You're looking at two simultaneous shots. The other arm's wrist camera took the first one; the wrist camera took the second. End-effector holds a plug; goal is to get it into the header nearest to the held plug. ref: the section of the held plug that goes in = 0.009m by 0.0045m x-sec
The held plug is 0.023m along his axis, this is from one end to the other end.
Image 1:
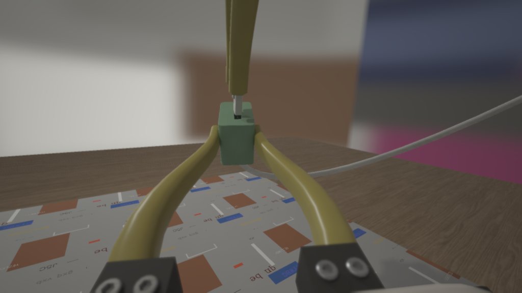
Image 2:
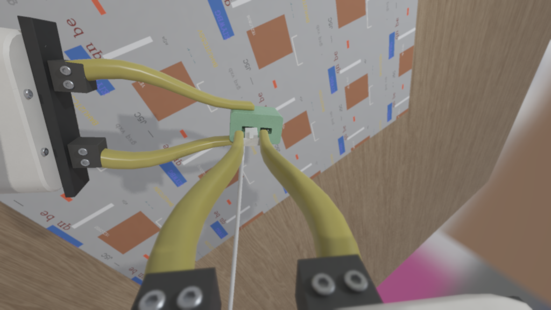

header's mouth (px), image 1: (237, 116)
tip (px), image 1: (237, 112)
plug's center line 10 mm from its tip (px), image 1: (238, 98)
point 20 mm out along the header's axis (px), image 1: (236, 87)
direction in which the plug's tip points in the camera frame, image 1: [-0.11, 0.81, 0.58]
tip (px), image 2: (251, 130)
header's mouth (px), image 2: (247, 129)
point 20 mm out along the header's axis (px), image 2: (249, 138)
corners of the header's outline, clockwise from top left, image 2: (242, 126), (254, 126), (253, 132), (241, 132)
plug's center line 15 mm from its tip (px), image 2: (251, 138)
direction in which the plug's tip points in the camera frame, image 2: [-0.11, -0.45, 0.89]
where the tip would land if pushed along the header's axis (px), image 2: (250, 129)
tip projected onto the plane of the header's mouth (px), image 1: (237, 114)

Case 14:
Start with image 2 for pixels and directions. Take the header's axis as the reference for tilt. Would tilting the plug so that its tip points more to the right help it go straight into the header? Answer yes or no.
no

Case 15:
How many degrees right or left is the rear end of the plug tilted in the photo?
4° left.

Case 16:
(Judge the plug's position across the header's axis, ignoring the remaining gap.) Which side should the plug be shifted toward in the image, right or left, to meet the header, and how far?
Left, 2 mm

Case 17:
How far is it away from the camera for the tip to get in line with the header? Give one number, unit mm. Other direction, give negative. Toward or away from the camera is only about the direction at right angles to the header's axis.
-1

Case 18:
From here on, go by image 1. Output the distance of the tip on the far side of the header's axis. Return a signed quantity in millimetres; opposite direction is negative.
2

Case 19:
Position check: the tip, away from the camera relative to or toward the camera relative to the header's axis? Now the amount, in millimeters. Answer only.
2 mm away
